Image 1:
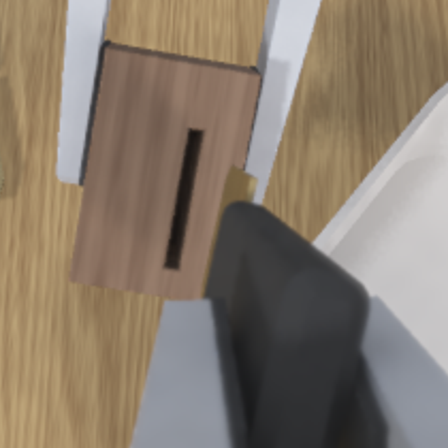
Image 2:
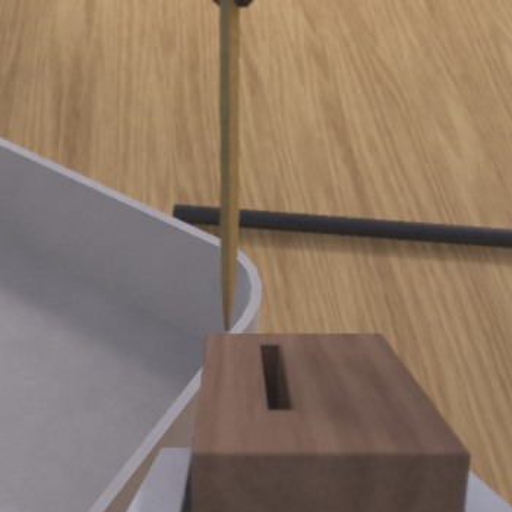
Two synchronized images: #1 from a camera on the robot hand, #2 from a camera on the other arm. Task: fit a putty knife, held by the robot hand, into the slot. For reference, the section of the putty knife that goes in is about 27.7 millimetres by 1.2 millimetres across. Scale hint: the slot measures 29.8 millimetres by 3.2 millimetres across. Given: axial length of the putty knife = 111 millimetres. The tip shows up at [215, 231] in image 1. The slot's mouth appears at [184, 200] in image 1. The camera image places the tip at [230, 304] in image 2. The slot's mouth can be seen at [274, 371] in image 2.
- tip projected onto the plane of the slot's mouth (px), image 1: [212, 221]
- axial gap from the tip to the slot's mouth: 9.7 mm
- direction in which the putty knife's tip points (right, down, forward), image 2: [0.00, 0.92, 0.39]

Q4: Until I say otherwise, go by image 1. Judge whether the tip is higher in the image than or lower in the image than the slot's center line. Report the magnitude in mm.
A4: lower, 4.5 mm

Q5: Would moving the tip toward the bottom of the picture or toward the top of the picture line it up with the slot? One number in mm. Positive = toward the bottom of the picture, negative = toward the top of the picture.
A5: -4.5
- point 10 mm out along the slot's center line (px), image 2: [275, 307]
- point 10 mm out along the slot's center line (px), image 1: [185, 210]
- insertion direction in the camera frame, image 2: [0.00, 0.96, 0.29]
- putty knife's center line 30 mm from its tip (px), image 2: [230, 94]
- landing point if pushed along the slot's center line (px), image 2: [230, 364]

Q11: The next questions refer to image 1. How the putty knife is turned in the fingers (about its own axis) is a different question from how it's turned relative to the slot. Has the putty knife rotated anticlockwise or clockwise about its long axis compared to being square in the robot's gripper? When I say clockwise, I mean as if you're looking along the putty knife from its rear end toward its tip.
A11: clockwise

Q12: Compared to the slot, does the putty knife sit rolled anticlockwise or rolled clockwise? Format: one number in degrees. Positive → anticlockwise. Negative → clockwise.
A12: -2.7

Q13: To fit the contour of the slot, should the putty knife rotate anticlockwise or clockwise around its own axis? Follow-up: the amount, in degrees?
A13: anticlockwise, 2.7°

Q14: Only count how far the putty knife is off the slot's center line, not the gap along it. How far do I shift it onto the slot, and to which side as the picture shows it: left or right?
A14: 5.9 mm to the left

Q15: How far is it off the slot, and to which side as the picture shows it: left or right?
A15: 5.9 mm to the right
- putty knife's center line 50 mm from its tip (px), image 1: [240, 273]

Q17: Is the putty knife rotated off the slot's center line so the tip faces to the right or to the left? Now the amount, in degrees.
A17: left, 0.9°
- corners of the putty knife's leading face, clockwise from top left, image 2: [232, 282], [235, 282], [228, 329], [224, 329]

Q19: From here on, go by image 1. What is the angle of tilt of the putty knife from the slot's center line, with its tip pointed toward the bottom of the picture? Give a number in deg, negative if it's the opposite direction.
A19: 5.9

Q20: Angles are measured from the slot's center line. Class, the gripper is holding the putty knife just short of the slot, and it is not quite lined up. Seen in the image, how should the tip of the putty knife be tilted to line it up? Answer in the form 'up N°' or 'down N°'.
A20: up 5.9°

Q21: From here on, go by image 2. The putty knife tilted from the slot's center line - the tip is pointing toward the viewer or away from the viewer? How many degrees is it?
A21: away, 6.0°

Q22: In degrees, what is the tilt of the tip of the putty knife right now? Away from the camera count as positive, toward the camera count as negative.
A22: +6.0°
